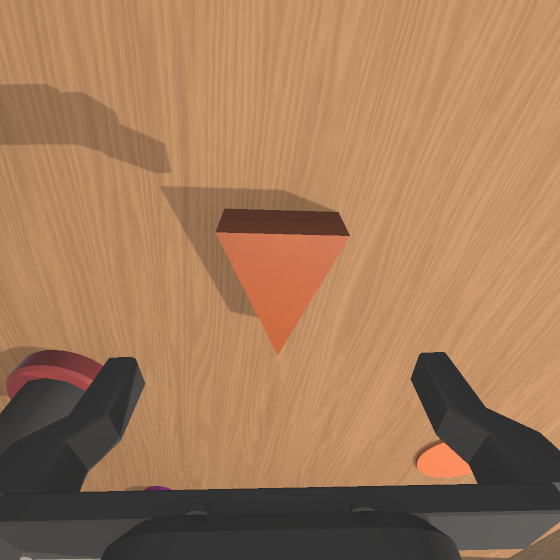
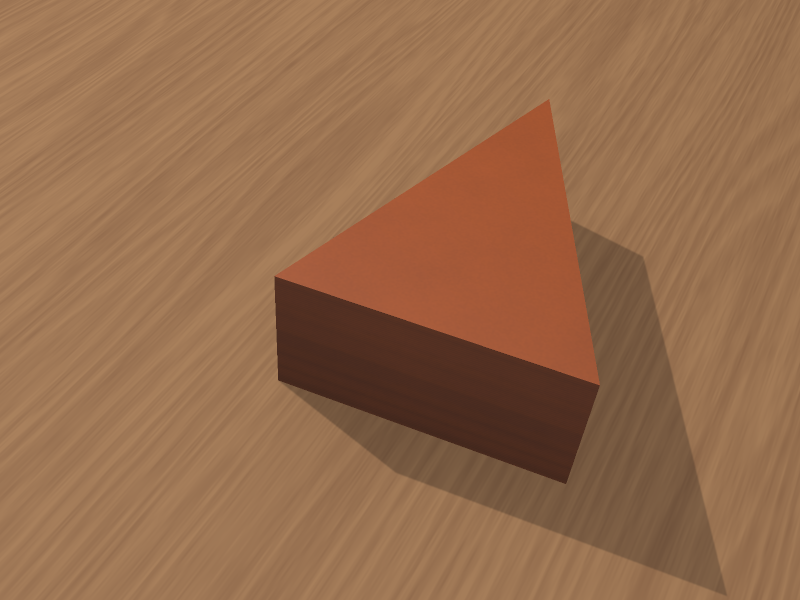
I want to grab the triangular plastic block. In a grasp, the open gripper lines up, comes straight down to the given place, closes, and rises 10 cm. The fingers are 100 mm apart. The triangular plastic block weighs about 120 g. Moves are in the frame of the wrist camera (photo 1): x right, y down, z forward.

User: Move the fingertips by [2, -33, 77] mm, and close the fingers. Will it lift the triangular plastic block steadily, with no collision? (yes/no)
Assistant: yes
